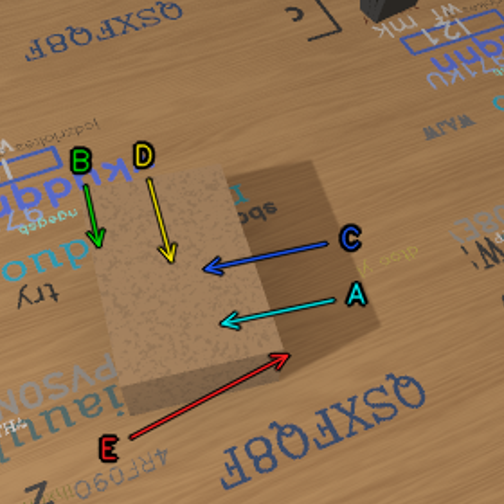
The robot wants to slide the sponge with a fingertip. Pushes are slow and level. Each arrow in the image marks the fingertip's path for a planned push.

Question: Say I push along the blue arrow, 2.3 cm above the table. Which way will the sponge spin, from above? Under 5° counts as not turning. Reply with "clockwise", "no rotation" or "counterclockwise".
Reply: no rotation
